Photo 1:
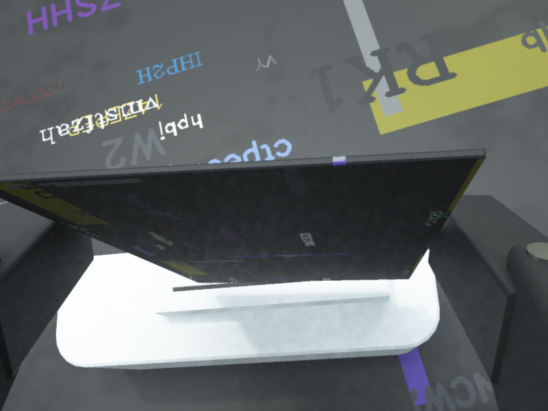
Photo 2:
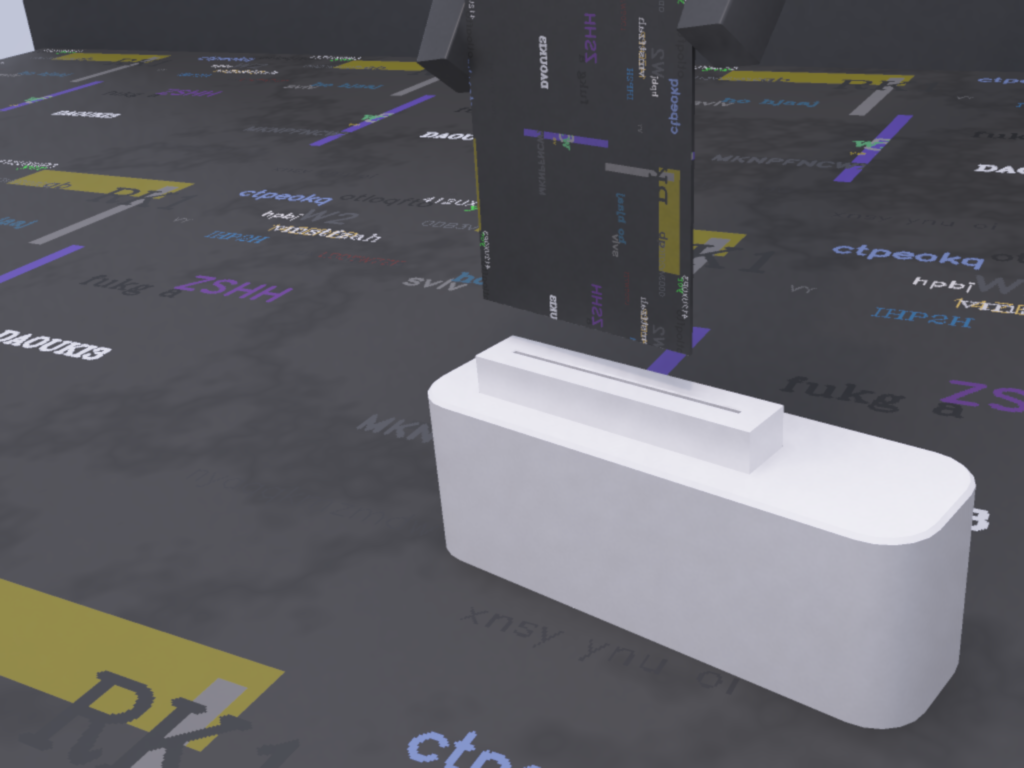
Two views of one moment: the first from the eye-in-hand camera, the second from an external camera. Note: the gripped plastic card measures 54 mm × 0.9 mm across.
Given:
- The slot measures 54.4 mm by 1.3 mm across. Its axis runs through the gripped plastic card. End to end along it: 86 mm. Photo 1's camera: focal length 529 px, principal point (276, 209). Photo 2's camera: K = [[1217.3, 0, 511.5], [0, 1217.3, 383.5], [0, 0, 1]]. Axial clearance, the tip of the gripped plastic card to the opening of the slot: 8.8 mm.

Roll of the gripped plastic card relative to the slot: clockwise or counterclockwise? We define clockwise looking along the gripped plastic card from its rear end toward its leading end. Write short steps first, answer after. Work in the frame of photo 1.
Across its leading end, its midline runs from (204, 281) to (403, 277)
Matched to the slot, that would run from (204, 287) to (402, 271)
So it's rolled about 3° clockwise
Answer: Clockwise

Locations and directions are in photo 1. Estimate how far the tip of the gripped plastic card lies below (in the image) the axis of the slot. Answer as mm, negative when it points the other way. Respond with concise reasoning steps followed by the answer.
Leading end at (300, 279), slot at (267, 282)
Gap along the axis ≈ 8.8 mm
Pushed straight in, it lands at (304, 285)
Its miss has a component of 4.4 px toward the bottom of the picture
Scale that way ≈ 3.64 px/mm
Offset = 4.4 / 3.64 = 1.2 mm
Answer: 1.2

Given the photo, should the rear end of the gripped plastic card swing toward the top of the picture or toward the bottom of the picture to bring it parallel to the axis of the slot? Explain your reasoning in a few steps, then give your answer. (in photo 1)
Leading end at (300, 279)
50 mm back along its center line: (267, 239)
If it were straight, that would be at (266, 226)
The difference has a component of 13.2 px toward the bottom of the picture
At about 5.79 px/mm, that's 13.2 / 5.79 = 2.3 mm
Its rear end leans asin(2.3 / 50) = 3° that way, so its leading end points toward the top of the picture
Answer: Up
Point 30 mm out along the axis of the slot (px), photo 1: (243, 258)
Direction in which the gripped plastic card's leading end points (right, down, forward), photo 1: [0.16, 0.26, 0.95]
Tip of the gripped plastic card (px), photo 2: (580, 325)
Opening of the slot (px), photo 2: (619, 379)
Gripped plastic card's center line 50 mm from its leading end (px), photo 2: (573, 71)
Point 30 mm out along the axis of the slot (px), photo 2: (612, 234)
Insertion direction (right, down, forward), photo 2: [0.08, 0.90, 0.43]
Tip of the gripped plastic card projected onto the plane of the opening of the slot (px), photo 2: (583, 364)

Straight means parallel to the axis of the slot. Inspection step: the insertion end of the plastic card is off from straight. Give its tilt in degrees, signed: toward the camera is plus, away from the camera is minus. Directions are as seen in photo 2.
2°

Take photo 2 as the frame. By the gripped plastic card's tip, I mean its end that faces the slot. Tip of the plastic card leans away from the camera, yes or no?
No
